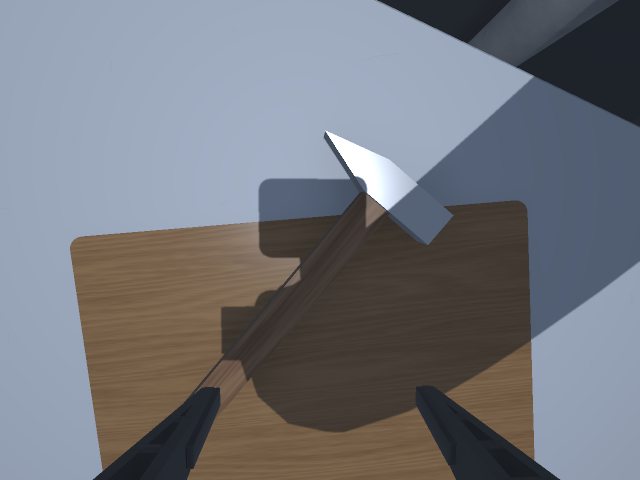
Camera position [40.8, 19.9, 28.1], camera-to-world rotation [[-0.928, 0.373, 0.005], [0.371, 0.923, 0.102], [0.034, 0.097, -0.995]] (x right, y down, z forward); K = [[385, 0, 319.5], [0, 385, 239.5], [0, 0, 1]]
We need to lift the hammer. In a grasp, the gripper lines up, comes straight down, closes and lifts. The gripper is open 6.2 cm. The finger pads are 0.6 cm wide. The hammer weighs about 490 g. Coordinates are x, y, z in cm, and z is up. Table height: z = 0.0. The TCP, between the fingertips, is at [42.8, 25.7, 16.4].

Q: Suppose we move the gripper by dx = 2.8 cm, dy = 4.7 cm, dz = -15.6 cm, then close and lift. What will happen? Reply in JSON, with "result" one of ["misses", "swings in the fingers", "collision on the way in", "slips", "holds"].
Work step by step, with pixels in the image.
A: Open fingertips: [258, 360] and [343, 359]
Their height above the table: 0.9 cm
Way in: a finger hits the hammer at [256, 369].
Answer: {"result": "collision on the way in"}
